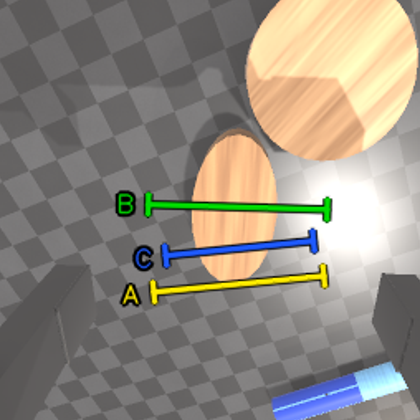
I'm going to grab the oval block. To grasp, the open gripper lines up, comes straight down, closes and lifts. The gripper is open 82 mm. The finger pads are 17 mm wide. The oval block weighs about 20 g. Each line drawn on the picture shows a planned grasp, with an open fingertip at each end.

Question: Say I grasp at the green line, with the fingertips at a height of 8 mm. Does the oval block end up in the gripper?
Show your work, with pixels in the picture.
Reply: Open fingertips: [148, 204] and [327, 209]
Way in: clear.
The fingers overlap it by 8 mm from their tips.
Width at the pads: 36 mm
Once gripped, the pads press on it head-on.
Weight: about 20 g
Center of mass: [234, 209], 1 mm horizontally from the middle of where it's gripped
The pads can hold that.
Answer: Yes.
